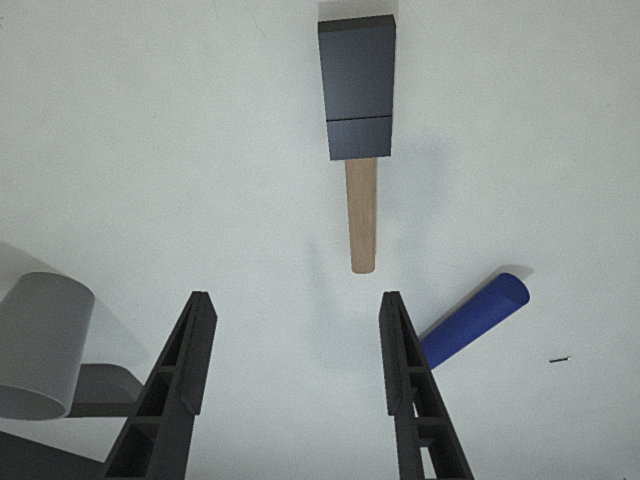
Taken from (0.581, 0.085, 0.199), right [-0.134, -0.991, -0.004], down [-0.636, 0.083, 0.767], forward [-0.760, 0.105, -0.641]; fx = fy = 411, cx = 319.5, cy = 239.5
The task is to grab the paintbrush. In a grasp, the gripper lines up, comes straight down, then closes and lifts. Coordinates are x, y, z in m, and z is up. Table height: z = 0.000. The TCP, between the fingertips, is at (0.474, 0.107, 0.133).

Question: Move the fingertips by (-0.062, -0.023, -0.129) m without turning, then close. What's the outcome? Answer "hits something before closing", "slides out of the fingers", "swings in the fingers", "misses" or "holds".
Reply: holds

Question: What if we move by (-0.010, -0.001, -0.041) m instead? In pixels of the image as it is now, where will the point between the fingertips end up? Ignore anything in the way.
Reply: (309, 225)

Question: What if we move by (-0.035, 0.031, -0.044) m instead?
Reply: (246, 264)

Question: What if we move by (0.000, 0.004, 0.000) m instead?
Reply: (283, 305)

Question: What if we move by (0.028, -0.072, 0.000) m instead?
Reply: (576, 222)
